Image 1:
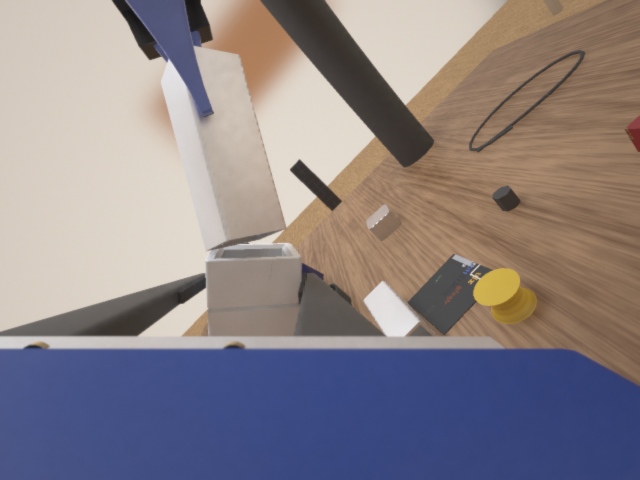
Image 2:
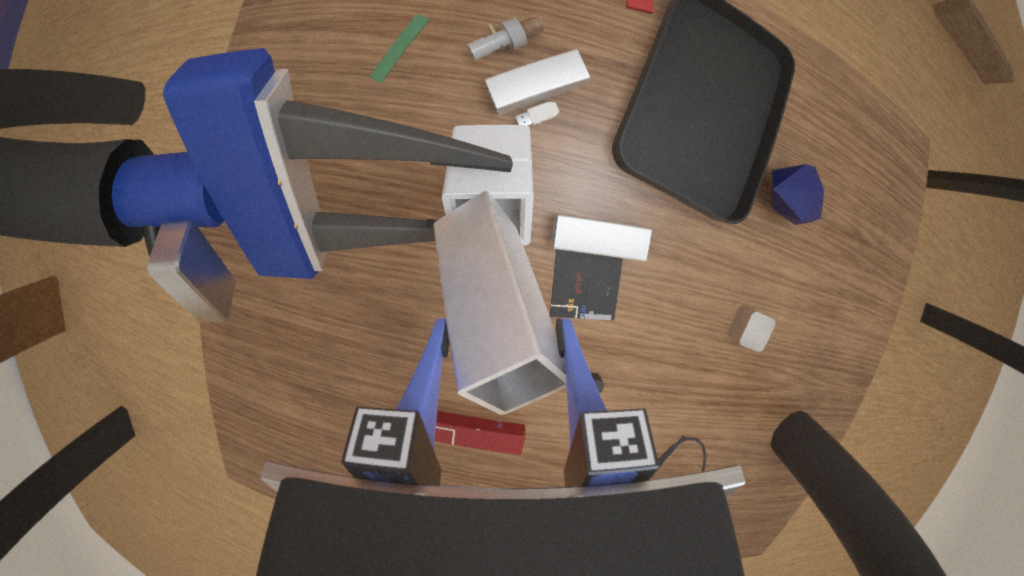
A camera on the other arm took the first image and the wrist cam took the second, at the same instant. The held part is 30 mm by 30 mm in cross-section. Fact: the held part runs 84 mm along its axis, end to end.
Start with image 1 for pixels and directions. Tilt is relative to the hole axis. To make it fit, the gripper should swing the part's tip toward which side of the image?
Left
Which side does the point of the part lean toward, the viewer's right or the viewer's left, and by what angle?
The viewer's right, 13°
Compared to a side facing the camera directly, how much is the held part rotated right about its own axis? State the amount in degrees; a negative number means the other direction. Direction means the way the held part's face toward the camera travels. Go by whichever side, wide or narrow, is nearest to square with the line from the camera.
26
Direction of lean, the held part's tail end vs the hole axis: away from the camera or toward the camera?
Away
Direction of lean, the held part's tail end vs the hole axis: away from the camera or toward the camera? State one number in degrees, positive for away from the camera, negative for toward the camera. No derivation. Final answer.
13
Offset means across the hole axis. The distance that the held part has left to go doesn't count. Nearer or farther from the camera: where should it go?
farther
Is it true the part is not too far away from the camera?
Yes
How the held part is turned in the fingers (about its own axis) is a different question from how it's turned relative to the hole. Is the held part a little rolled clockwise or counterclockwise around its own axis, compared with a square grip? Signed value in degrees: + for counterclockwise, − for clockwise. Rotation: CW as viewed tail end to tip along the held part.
29
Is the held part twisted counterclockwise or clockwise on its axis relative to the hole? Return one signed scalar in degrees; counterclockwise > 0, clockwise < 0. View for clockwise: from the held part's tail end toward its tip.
27
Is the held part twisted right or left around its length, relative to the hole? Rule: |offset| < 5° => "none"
Right
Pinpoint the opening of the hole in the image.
(254, 250)
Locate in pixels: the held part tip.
(245, 240)
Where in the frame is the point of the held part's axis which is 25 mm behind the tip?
(232, 188)
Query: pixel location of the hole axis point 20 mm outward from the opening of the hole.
(253, 209)
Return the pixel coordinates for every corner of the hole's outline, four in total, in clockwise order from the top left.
(224, 246), (281, 244), (288, 255), (219, 257)
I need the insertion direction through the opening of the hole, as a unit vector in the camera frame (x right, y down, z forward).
[-0.01, 0.99, 0.15]
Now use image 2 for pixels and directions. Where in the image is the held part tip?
(476, 227)
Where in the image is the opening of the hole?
(489, 221)
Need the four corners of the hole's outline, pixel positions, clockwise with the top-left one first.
(454, 201), (521, 201), (520, 239), (461, 240)
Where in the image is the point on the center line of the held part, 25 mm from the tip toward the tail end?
(485, 263)
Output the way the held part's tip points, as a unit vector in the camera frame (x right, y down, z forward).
[-0.23, -0.73, 0.65]
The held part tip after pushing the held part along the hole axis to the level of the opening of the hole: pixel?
(477, 217)
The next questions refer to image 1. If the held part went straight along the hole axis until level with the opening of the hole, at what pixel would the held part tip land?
(246, 252)
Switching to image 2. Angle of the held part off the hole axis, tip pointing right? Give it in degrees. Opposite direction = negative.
-12
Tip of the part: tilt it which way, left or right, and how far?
12° to the right
